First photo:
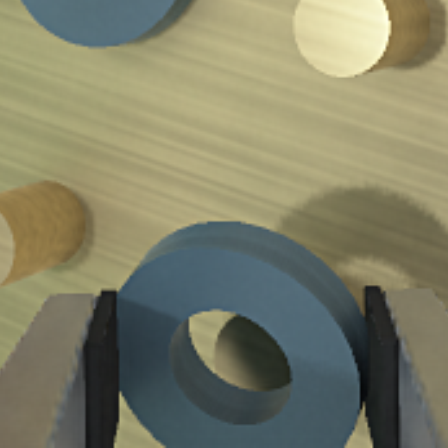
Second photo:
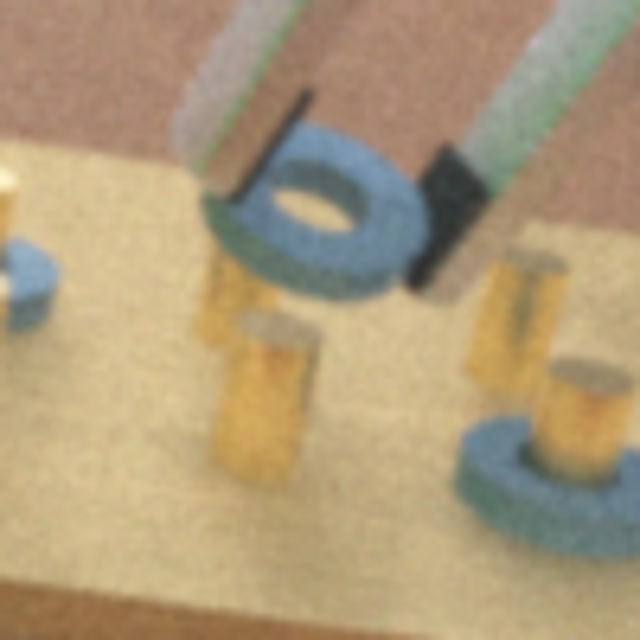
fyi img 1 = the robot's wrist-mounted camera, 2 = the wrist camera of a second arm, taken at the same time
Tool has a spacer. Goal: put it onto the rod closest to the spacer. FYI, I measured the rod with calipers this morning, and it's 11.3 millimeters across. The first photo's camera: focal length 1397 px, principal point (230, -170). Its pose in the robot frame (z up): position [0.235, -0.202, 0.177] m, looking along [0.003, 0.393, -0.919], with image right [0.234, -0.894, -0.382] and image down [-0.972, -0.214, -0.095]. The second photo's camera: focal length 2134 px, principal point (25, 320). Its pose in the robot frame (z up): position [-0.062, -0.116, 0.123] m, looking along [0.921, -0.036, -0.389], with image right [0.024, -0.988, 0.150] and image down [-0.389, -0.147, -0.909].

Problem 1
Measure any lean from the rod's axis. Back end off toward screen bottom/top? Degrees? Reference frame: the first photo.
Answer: Toward screen bottom, 20°
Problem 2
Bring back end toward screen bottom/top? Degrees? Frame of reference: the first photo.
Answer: Toward screen top, 20°
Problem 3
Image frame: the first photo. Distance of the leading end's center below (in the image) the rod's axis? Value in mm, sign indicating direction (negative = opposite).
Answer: -5.7
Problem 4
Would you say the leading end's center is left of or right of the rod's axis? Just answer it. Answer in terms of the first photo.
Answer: Right
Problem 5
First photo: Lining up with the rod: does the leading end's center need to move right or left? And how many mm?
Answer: Left, 2.9 mm
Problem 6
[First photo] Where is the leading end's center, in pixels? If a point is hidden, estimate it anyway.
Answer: (247, 336)
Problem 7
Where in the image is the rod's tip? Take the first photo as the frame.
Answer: (259, 361)
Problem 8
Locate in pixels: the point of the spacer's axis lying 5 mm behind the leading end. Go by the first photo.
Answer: (231, 364)
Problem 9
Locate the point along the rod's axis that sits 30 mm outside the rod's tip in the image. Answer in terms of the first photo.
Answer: (142, 444)
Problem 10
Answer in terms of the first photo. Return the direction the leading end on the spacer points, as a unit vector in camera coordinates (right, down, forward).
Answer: [0.33, -0.25, 0.91]
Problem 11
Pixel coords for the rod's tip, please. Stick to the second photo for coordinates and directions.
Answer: (280, 328)
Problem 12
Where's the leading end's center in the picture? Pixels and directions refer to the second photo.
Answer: (304, 227)
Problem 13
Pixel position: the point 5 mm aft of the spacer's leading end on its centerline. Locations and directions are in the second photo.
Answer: (318, 196)
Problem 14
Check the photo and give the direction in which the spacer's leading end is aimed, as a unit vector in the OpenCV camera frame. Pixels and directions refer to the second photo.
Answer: [-0.24, 0.71, 0.66]
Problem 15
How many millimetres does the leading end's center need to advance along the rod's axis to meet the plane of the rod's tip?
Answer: 11.1 mm
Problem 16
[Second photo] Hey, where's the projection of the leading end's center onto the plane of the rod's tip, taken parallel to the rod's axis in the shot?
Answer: (286, 310)
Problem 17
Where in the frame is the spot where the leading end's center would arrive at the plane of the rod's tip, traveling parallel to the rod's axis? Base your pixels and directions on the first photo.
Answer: (284, 312)
